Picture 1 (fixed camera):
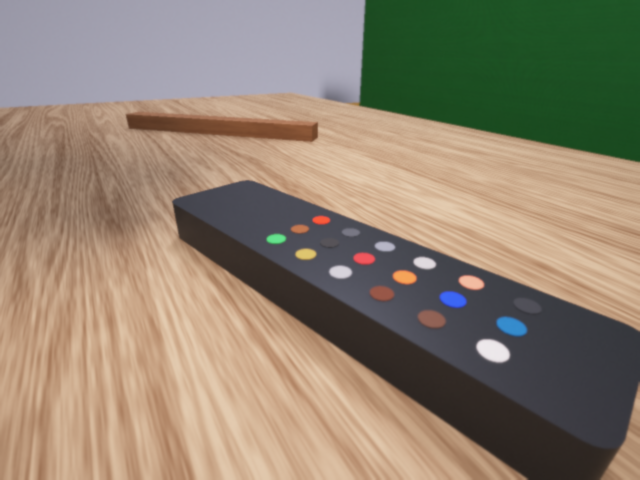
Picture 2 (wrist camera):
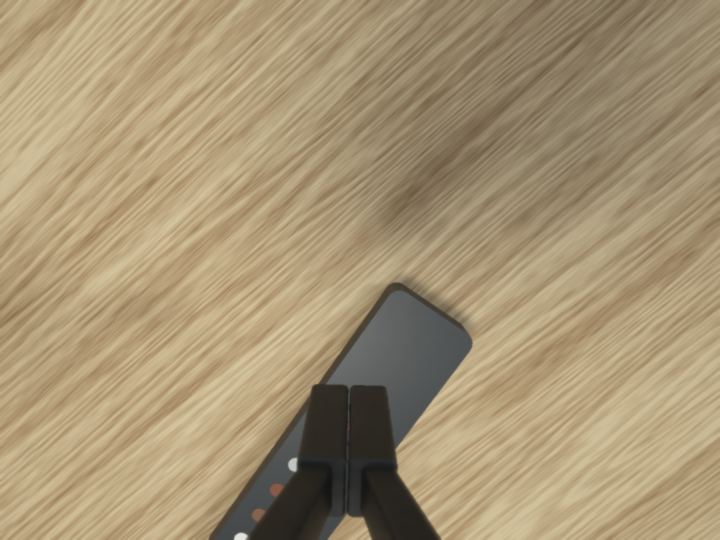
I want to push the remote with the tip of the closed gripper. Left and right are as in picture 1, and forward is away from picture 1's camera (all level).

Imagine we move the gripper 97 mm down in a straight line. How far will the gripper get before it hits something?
All the way
